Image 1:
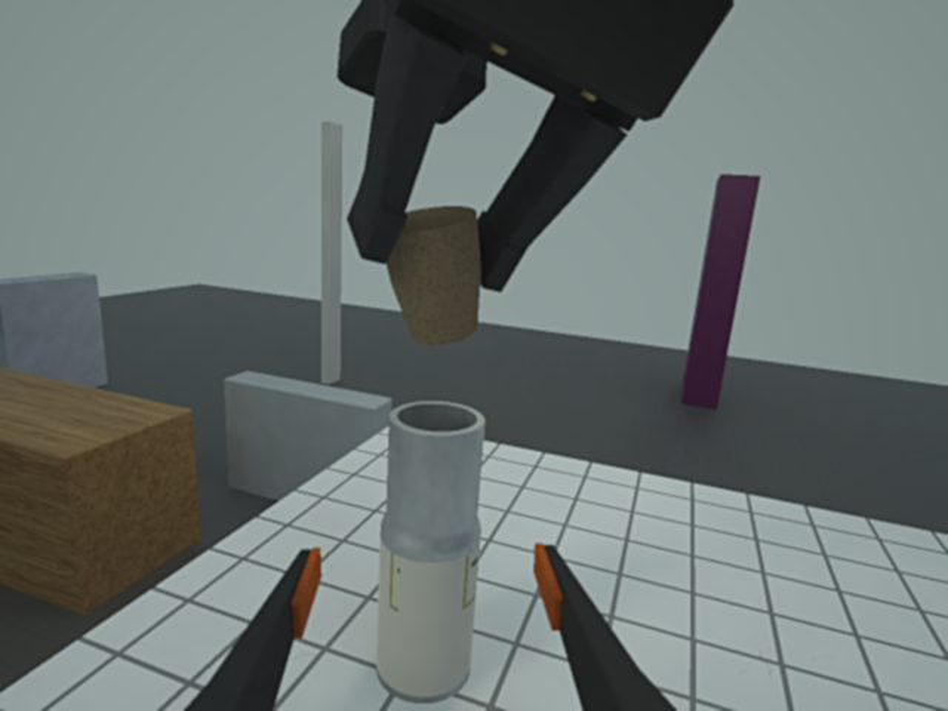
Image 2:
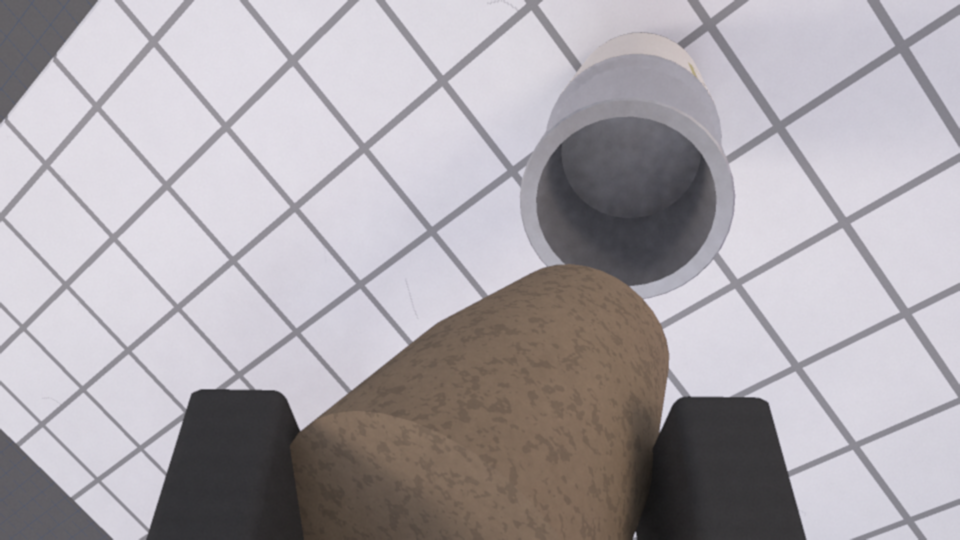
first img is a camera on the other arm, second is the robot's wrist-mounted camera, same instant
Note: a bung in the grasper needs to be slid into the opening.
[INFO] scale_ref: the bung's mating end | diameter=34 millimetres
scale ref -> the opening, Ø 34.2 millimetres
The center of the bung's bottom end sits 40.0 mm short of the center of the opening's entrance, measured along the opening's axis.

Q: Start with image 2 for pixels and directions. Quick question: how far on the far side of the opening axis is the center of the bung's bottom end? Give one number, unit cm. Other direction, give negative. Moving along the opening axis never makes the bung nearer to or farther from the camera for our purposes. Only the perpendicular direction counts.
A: 0.97
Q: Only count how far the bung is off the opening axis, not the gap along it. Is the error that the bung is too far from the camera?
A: Yes
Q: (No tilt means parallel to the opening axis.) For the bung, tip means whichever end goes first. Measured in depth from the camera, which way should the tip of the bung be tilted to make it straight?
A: Away from the camera
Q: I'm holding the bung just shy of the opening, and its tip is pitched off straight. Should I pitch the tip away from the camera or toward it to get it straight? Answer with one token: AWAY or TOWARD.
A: AWAY
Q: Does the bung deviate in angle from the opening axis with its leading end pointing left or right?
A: right
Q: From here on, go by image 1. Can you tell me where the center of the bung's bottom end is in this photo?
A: (444, 330)
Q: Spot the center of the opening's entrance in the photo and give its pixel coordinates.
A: (437, 416)
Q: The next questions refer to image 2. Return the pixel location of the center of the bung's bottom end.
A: (581, 344)
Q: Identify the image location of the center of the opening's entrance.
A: (623, 205)
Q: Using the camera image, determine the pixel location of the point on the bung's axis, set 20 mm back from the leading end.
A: (524, 423)
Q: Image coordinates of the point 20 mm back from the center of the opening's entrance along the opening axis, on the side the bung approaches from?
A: (619, 241)
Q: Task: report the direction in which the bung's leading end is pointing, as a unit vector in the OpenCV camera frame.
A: [0.47, -0.41, 0.78]
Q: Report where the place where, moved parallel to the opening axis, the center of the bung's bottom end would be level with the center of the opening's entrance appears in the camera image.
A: (599, 249)
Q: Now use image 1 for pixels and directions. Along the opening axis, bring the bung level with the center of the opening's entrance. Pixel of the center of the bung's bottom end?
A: (439, 425)
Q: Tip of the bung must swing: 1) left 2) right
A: 1
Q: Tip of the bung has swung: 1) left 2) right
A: 2
